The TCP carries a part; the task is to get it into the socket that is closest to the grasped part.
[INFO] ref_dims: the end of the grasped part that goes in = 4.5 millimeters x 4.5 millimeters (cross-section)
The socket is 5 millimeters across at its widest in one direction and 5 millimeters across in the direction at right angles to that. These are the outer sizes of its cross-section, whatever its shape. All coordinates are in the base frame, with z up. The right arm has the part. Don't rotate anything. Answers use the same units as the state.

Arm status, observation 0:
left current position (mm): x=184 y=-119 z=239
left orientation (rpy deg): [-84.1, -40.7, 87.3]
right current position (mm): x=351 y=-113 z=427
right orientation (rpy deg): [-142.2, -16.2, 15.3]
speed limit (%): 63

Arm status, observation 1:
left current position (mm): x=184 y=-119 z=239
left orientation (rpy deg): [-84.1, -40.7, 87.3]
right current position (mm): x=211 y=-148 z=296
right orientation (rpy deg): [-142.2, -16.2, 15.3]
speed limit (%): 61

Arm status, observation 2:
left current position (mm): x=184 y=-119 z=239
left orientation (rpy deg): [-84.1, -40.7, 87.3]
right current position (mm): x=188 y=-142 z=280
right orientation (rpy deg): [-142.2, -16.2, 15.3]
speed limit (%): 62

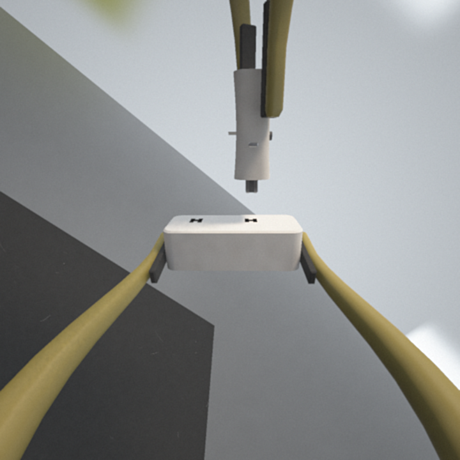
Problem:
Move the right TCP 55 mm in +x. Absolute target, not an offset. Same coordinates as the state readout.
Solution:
x=243 y=-142 z=280
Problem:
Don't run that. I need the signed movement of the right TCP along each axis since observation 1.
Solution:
x=-23 y=6 z=-16
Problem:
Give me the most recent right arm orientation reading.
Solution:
[-142.2, -16.2, 15.3]
